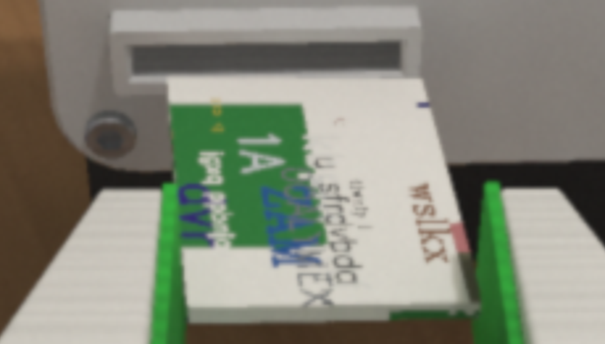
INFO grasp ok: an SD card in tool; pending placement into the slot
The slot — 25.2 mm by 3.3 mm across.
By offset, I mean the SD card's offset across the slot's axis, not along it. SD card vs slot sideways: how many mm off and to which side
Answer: 2.4 mm, right

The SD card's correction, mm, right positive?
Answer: -2.4 mm

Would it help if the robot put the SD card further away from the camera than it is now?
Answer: No

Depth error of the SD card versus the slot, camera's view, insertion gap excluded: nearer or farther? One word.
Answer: farther

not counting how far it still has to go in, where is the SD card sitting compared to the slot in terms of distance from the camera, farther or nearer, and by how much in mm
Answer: farther, 2.5 mm

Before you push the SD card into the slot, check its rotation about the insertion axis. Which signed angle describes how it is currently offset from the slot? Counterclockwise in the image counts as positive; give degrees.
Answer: -4°

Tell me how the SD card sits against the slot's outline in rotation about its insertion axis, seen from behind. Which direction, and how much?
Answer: Clockwise, 4 degrees

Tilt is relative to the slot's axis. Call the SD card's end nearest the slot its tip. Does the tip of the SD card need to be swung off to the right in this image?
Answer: Yes.

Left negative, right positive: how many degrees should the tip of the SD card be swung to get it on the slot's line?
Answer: 3°

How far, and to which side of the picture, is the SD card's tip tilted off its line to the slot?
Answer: 3° to the left

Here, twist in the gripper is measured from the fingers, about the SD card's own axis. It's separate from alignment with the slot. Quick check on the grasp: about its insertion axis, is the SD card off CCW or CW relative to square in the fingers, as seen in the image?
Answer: CW

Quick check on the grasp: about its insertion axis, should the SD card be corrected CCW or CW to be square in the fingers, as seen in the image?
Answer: CCW
